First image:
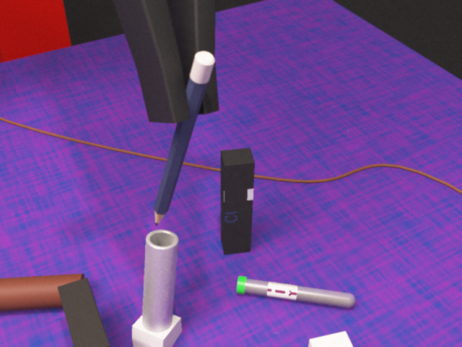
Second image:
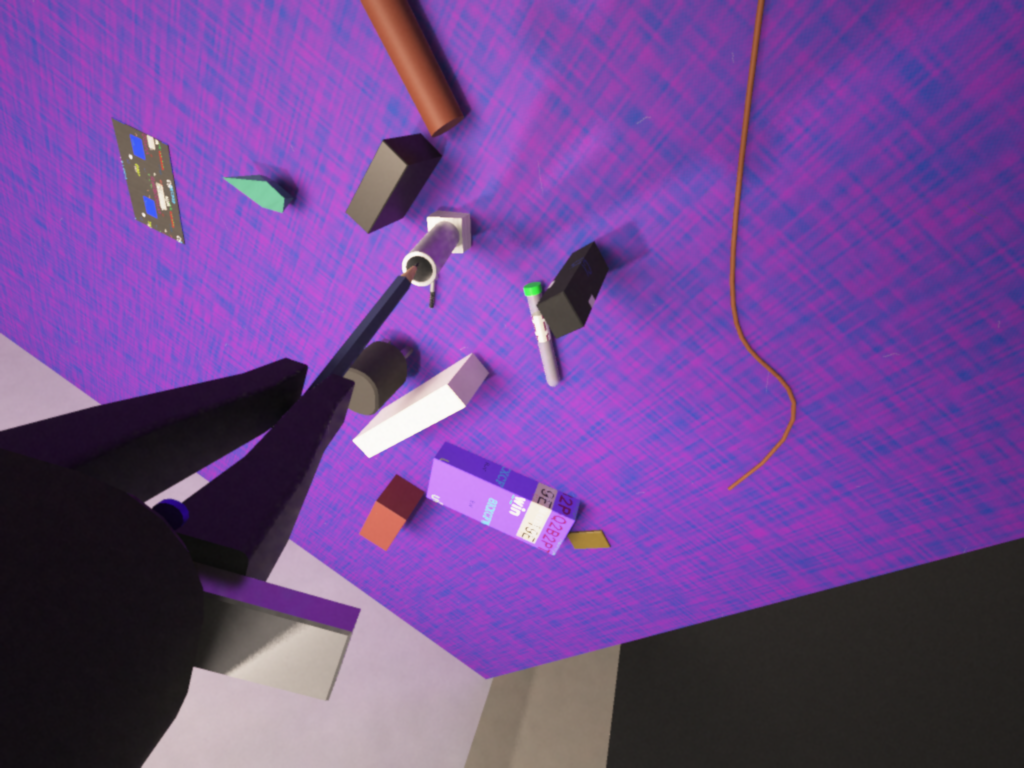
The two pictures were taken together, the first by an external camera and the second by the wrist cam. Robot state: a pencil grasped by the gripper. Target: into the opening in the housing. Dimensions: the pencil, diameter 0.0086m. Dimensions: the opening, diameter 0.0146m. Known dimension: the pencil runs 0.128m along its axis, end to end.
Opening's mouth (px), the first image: (162, 238)
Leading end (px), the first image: (156, 225)
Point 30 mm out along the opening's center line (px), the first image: (165, 195)
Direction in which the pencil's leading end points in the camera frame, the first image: [-0.26, 0.63, 0.73]
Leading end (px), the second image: (418, 263)
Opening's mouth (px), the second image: (419, 269)
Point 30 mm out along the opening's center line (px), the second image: (403, 290)
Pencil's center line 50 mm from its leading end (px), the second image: (369, 327)
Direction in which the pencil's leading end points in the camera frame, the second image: [0.34, -0.75, 0.57]
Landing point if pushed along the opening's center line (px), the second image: (421, 259)
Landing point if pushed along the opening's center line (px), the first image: (155, 234)
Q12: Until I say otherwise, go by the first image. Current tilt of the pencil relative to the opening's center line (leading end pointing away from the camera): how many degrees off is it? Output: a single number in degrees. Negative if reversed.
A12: +21
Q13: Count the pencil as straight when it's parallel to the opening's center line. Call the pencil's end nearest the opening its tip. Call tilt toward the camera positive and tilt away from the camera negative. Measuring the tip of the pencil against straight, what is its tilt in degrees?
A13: -21°
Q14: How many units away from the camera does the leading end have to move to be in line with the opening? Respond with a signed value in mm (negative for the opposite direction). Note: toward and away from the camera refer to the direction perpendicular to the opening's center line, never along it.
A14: -4.2
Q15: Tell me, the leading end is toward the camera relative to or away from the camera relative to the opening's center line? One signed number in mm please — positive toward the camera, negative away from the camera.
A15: -4.2
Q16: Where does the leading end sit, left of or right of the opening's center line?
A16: Left
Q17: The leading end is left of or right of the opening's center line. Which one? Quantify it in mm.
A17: Left, 4.0 mm
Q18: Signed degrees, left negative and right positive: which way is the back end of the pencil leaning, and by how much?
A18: +8°
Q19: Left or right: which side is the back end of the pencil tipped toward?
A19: Right
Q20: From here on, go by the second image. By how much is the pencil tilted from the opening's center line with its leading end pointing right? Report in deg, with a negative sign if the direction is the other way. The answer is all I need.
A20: +14
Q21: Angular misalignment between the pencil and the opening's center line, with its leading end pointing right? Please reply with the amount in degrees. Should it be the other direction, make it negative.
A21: +14
